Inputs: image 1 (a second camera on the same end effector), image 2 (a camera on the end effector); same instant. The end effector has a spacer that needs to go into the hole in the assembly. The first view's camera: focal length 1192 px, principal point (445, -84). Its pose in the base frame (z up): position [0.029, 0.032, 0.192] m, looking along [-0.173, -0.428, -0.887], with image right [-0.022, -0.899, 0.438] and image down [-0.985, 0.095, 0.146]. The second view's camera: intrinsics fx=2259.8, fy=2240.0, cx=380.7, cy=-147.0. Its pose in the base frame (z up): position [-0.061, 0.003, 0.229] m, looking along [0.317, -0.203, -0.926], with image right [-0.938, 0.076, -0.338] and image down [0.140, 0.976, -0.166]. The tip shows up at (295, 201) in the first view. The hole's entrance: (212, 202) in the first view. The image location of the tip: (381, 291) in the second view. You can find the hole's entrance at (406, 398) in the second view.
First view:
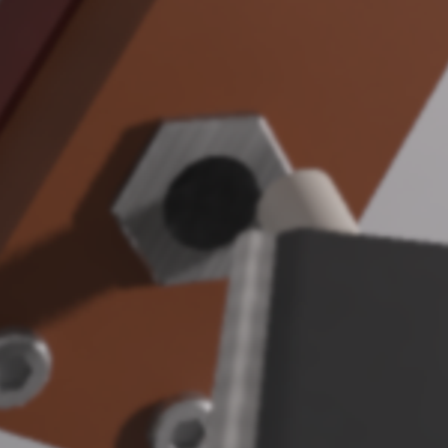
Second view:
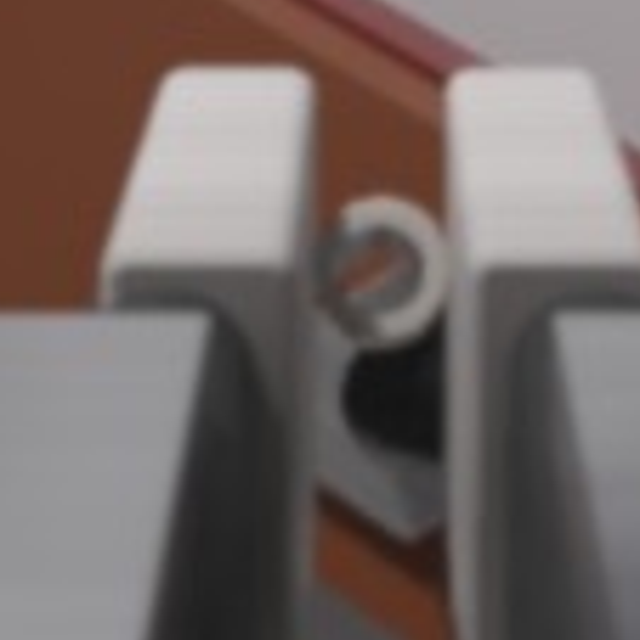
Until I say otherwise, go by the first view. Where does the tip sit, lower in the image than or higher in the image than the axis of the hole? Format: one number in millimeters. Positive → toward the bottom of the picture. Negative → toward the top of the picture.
-0.1
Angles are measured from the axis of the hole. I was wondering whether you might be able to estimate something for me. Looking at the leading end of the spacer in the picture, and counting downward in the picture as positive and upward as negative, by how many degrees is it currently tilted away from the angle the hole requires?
-20°
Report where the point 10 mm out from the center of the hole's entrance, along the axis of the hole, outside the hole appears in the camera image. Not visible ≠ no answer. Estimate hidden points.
(245, 247)
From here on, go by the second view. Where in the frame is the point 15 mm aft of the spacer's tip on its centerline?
(381, 280)
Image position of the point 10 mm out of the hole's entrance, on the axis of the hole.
(348, 409)
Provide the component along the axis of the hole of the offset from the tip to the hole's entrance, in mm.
3.1
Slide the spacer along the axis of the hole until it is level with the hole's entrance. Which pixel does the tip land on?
(398, 290)
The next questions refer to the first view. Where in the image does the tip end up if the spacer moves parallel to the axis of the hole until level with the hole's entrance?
(284, 188)
